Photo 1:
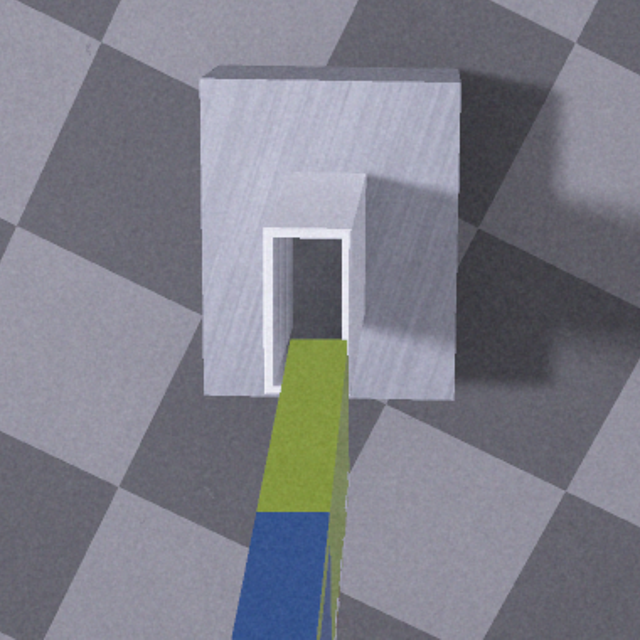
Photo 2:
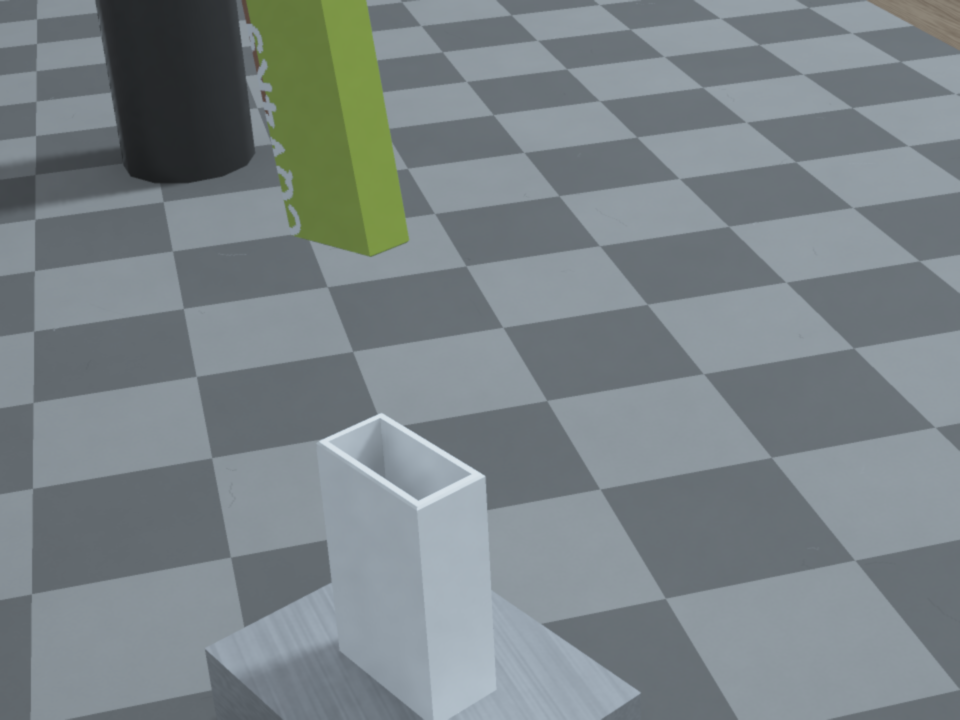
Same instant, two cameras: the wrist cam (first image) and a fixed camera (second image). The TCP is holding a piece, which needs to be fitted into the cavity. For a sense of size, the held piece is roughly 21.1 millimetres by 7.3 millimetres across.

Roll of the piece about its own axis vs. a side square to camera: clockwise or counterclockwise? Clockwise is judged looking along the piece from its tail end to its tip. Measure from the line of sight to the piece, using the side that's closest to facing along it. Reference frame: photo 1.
Counterclockwise

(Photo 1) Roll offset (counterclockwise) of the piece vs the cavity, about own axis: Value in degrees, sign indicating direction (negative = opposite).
0

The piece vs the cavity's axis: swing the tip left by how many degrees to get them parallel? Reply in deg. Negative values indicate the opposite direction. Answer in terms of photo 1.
-3

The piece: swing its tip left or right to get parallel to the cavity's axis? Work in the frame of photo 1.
Right

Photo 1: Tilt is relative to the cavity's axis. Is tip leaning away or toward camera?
toward

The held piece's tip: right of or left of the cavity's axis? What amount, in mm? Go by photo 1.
Right, 5.5 mm

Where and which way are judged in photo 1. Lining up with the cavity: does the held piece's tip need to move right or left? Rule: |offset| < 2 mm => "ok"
Left

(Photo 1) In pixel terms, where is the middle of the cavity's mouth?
[307, 313]

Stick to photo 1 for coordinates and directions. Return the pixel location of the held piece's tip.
[320, 411]

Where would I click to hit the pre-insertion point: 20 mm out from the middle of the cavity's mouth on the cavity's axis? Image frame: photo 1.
[294, 354]

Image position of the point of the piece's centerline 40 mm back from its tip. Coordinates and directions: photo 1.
[293, 618]

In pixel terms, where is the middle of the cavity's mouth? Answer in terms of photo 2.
[398, 457]

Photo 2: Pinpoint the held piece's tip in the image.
[349, 239]

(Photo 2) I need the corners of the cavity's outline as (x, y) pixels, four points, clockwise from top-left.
[327, 441], [380, 417], [472, 474], [418, 501]

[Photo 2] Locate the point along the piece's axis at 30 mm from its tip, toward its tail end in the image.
[310, 42]

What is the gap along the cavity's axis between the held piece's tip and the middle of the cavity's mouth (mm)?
41.6 mm

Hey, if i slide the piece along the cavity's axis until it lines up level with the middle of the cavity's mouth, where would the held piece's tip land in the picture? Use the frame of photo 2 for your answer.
[371, 470]

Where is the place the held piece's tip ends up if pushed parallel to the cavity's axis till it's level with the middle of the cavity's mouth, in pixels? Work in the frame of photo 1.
[342, 313]
